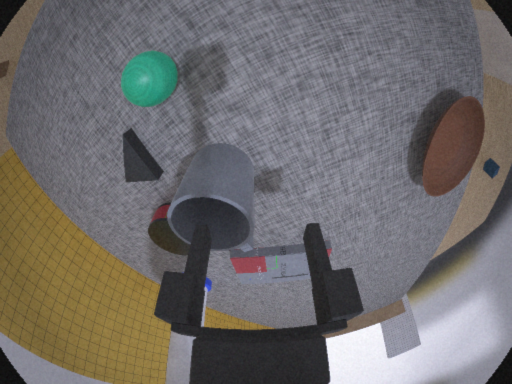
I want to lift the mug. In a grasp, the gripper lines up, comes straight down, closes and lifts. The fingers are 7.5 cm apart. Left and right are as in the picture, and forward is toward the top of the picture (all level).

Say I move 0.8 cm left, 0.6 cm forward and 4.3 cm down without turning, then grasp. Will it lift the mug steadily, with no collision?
Yes.
